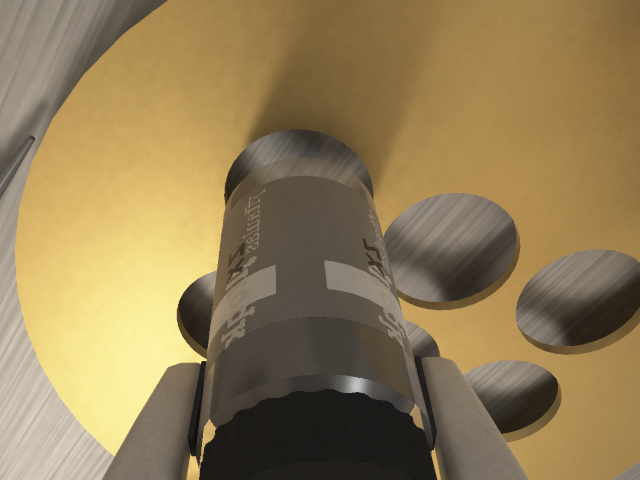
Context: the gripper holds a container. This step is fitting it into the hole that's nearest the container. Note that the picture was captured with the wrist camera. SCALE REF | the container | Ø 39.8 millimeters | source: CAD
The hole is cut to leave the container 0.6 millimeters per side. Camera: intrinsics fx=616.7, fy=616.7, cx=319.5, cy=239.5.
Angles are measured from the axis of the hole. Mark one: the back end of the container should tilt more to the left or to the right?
left
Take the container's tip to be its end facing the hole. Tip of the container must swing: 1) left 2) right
2
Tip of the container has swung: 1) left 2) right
1
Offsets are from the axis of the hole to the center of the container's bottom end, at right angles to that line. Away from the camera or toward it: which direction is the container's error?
Away from the camera.
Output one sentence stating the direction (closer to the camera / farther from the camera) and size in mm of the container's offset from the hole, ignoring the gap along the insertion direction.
The container is 1.1 mm farther from the camera.
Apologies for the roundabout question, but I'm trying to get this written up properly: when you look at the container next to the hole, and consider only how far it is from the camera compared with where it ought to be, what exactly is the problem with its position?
It's too far from the camera
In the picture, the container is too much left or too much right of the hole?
Too much right
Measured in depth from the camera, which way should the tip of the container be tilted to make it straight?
Away from the camera
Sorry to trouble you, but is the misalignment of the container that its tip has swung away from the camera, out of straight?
No
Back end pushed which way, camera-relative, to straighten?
Toward the camera.
